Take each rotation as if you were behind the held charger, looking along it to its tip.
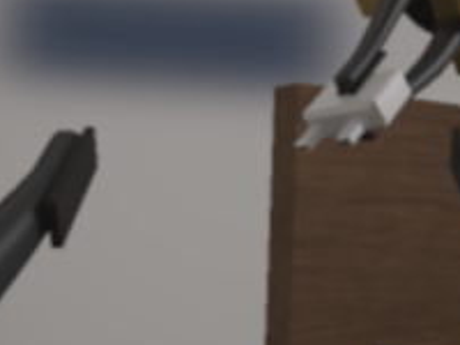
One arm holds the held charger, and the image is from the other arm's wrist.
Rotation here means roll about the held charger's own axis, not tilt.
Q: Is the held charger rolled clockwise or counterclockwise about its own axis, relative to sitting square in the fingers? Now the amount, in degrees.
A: 7° clockwise

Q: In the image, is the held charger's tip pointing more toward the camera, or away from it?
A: toward
